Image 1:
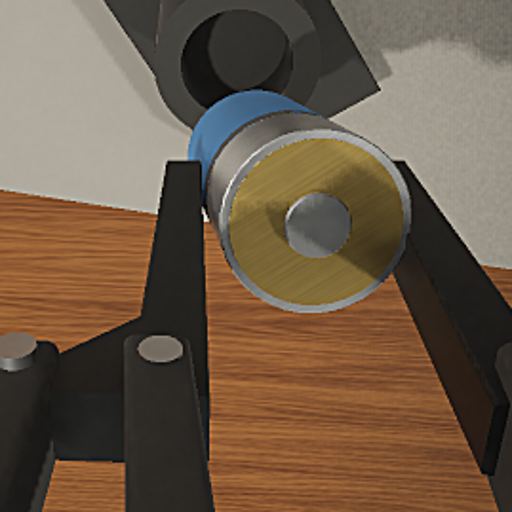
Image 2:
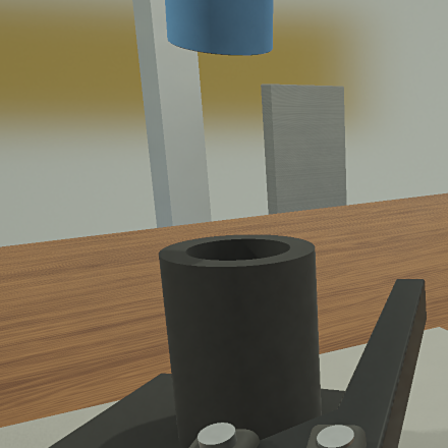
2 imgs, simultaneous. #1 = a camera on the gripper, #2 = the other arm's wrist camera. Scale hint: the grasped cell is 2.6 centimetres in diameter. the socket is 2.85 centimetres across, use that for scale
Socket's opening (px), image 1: (236, 64)
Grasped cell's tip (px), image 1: (253, 156)
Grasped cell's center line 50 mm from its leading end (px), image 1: (316, 224)
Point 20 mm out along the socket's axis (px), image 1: (241, 91)
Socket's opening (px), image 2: (239, 248)
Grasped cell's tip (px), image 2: (221, 44)
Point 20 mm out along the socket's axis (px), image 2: (233, 177)
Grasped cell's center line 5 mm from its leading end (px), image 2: (220, 24)
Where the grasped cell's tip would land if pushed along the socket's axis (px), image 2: (236, 248)
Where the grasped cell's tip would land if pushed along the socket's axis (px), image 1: (238, 67)
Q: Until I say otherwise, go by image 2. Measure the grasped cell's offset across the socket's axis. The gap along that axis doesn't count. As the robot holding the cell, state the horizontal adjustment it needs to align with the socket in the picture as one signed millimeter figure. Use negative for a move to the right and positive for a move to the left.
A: -0.8 mm
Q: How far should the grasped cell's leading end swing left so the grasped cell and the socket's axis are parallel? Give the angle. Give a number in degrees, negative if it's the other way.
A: -3
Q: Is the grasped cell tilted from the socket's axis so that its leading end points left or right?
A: Left
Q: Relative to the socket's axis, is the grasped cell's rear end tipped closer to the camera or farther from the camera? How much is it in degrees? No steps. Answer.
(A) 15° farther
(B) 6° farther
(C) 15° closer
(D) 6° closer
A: C
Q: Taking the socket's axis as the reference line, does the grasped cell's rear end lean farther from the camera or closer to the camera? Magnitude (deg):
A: Closer, 15°
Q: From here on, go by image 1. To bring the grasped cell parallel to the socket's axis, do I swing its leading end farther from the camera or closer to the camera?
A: Closer
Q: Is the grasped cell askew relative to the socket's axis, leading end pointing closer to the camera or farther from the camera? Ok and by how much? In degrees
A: Farther, 13°
